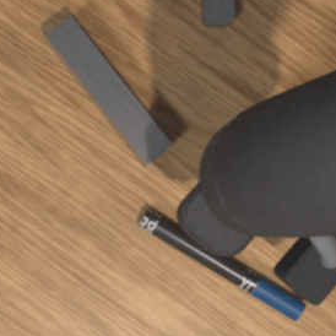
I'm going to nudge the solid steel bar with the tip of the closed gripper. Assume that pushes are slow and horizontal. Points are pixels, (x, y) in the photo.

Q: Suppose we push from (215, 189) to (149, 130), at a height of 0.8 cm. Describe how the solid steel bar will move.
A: It slides along with almost no turn.
